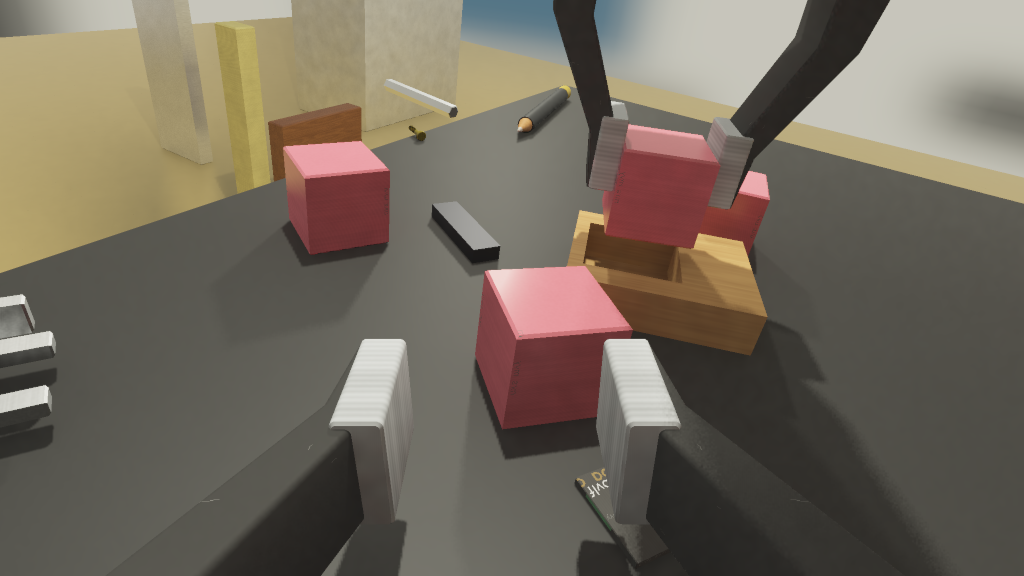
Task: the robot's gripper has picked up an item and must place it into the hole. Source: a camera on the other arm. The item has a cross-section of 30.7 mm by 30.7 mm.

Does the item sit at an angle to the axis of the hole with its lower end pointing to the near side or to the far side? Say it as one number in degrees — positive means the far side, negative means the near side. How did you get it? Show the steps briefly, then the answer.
Lower end at (644, 224)
30 mm back along its center line: (665, 145)
If it were straight, that would be at (666, 145)
The difference has a component of 0.2 px to the far side
At about 0.85 px/mm, that's 0.2 / 0.85 = 0.2 mm
Its top leans asin(0.2 / 30) = 0° that way
Final answer: 0
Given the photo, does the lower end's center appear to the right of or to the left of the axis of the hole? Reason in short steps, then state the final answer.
Lower end at (644, 224), hole at (632, 250)
Gap along the axis ≈ 8.9 mm
Pushed straight in, it lands at (638, 245)
Its miss has a component of 4.1 px right
Scale that way ≈ 2.74 px/mm
Offset = 4.1 / 2.74 = 1.5 mm
Final answer: right
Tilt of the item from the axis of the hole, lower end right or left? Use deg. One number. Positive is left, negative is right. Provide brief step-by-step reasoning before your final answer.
Lower end at (644, 224)
30 mm back along its center line: (665, 145)
If it were straight, that would be at (666, 145)
The difference has a component of 0.3 px left
At about 3.0 px/mm, that's 0.3 / 3.0 = 0.1 mm
Its top leans asin(0.1 / 30) = 0° that way
Final answer: 0
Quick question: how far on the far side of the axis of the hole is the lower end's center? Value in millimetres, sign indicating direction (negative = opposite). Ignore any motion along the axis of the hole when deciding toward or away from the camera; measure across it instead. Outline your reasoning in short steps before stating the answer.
Lower end at (644, 224), hole at (632, 250)
Gap along the axis ≈ 8.9 mm
Pushed straight in, it lands at (638, 245)
Its miss has a component of 6.3 px to the far side
Scale that way ≈ 1.19 px/mm
Offset = 6.3 / 1.19 = 5.3 mm
Final answer: +5.3
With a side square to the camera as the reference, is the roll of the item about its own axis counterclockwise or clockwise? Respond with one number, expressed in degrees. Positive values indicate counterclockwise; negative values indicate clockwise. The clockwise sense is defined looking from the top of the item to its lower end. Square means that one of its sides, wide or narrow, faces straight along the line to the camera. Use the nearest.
+11
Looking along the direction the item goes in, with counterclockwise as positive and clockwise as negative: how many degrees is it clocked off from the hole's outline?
5°
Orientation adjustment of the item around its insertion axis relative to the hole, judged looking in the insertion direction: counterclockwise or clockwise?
clockwise
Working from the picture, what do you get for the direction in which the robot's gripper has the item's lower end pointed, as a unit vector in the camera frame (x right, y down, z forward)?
[-0.12, 0.84, 0.52]
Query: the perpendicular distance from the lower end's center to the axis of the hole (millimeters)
5.5 mm
